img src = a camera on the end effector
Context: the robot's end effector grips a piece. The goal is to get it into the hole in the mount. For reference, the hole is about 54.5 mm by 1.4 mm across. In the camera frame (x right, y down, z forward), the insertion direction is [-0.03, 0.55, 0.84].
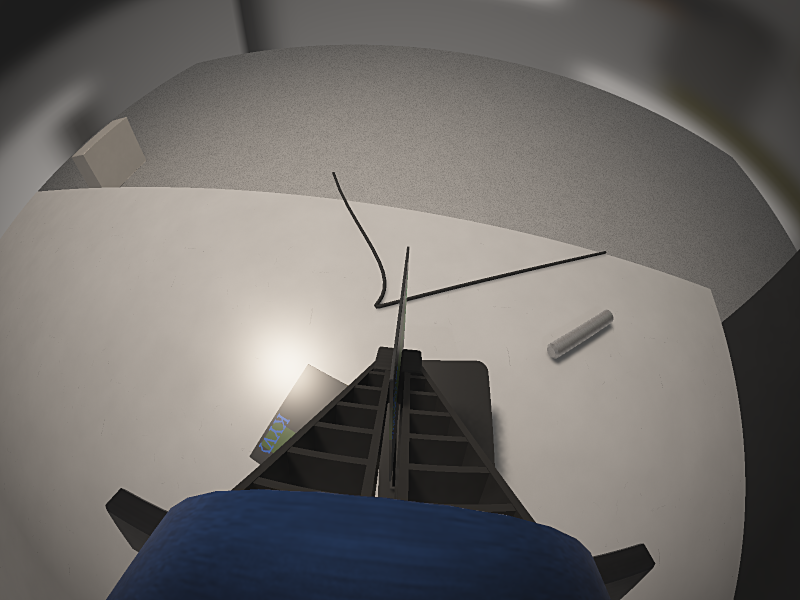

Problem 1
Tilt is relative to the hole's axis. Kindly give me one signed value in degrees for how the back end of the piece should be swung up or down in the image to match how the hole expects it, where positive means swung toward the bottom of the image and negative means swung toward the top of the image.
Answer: +14°
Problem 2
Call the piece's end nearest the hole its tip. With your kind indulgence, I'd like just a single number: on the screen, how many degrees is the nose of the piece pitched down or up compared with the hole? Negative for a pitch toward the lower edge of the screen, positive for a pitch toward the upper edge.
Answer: -14°
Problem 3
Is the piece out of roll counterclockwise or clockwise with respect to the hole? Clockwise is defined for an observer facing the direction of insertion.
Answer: Clockwise
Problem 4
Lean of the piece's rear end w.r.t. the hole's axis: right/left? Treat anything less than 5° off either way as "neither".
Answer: neither
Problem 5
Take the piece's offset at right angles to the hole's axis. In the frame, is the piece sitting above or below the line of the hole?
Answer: Above
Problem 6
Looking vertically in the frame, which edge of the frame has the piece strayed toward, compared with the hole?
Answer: The top edge
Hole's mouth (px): (395, 434)
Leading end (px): (395, 429)
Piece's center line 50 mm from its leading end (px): (398, 372)
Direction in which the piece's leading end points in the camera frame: [-0.03, 0.73, 0.68]
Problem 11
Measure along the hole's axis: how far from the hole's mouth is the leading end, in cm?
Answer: Unclear from nearly end-on: about 0 to 1.2 cm. A look from the side would settle it.
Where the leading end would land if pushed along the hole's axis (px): (395, 432)
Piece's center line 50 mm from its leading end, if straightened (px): (397, 403)
